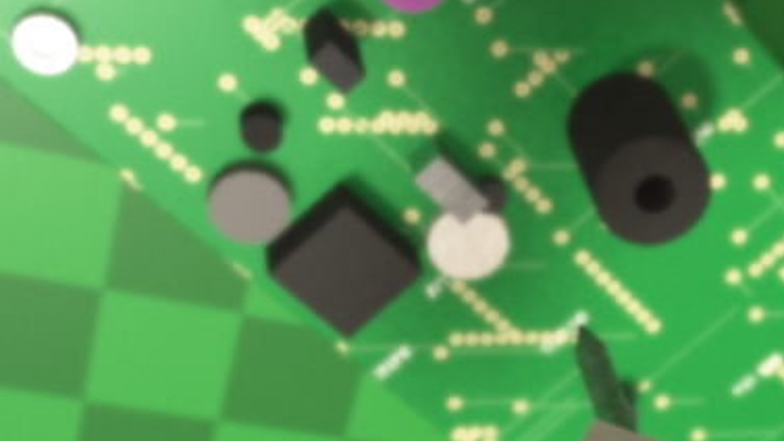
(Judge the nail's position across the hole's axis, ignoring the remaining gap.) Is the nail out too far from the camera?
No

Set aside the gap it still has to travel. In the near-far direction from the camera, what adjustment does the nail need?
Move it farther from the camera.

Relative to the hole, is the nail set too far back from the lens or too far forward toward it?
Too far forward toward the lens, 11 mm.

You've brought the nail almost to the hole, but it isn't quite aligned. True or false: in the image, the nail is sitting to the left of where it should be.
True

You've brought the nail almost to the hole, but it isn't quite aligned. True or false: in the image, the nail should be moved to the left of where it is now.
False
